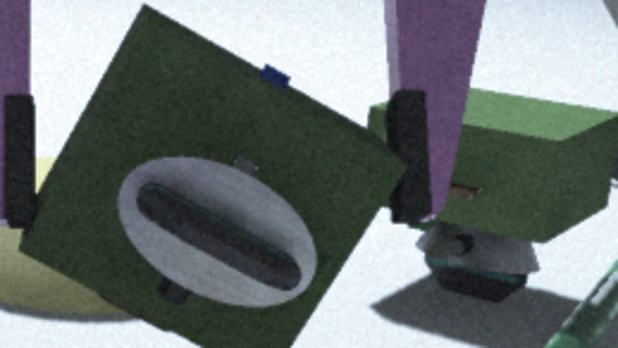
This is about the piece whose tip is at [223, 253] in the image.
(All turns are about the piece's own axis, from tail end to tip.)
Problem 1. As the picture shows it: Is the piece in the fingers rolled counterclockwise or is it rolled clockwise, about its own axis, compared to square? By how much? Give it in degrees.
clockwise, 30°

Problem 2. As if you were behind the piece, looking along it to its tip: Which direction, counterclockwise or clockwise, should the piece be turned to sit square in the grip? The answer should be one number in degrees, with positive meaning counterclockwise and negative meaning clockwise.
-30
